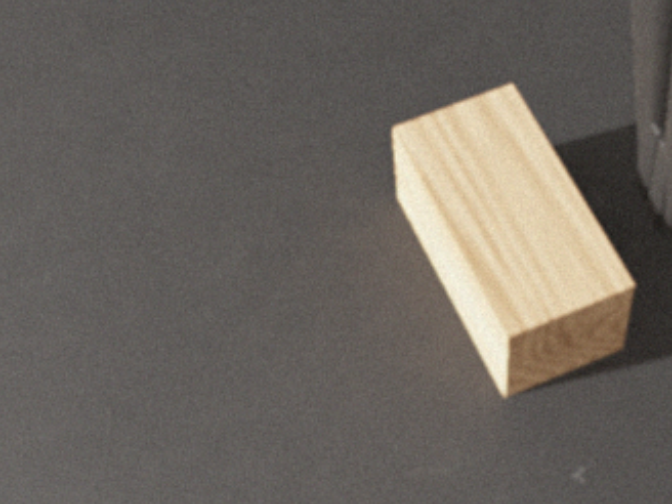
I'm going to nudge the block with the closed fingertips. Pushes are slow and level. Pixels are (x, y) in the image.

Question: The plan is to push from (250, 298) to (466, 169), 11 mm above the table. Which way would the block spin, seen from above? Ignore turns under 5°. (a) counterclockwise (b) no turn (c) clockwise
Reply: c
